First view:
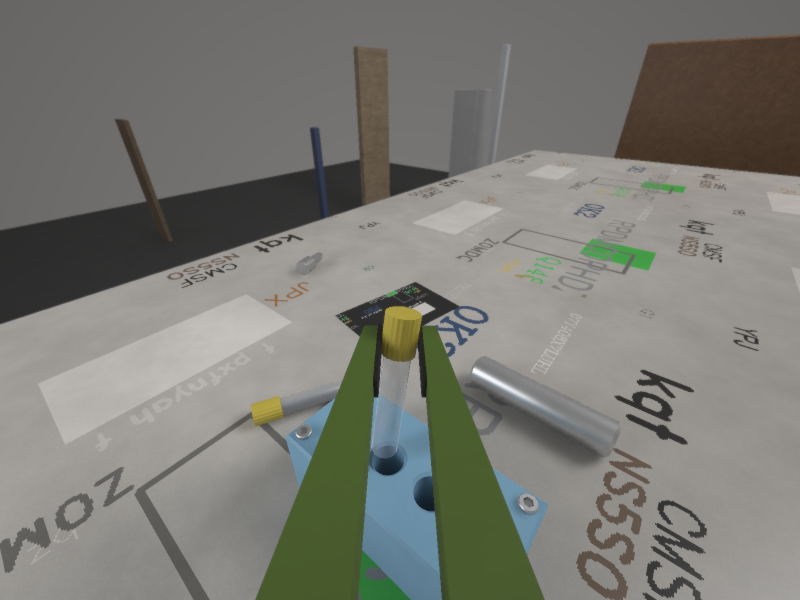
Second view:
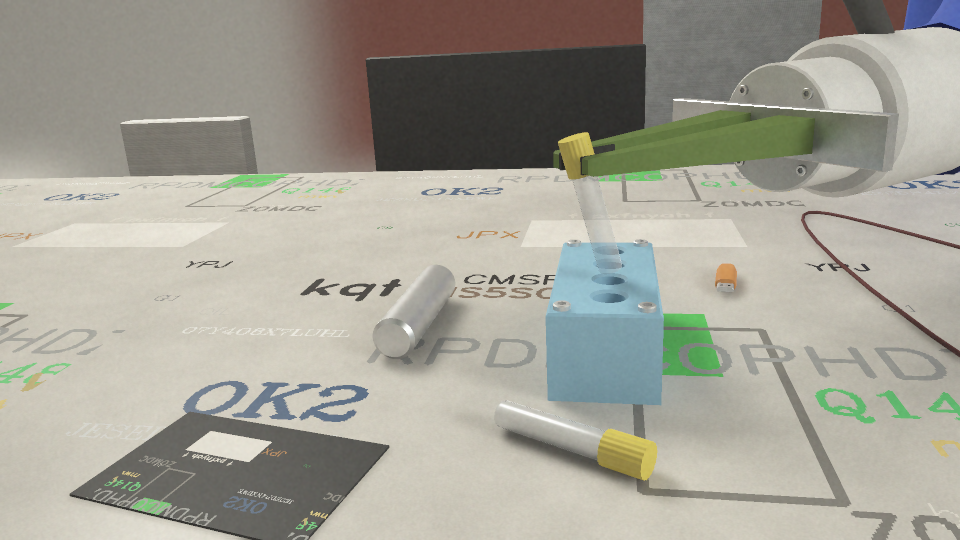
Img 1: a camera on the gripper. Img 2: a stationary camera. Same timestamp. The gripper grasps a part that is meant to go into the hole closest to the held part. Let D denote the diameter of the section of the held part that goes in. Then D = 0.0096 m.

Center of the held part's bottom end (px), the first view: (383, 449)
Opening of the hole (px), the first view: (388, 458)
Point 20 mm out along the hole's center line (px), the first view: (387, 423)
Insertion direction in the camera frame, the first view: [0.00, 0.85, 0.53]
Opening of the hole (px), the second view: (609, 278)
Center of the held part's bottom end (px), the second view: (610, 269)
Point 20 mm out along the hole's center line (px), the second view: (609, 231)
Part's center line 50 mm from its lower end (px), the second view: (576, 150)
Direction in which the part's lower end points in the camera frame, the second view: [0.31, 0.90, 0.29]
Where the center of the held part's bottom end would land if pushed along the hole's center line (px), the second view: (610, 280)
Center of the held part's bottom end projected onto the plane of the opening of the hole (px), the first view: (384, 456)
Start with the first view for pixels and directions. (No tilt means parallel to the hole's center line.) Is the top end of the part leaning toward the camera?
No
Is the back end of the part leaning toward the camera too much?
No
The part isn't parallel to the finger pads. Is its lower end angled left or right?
Left
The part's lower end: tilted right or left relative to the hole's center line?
Left
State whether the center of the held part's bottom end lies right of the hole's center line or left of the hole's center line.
Left
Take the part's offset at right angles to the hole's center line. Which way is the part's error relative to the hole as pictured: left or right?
Left
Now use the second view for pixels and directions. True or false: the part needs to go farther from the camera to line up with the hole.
True
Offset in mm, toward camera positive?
1.5 mm
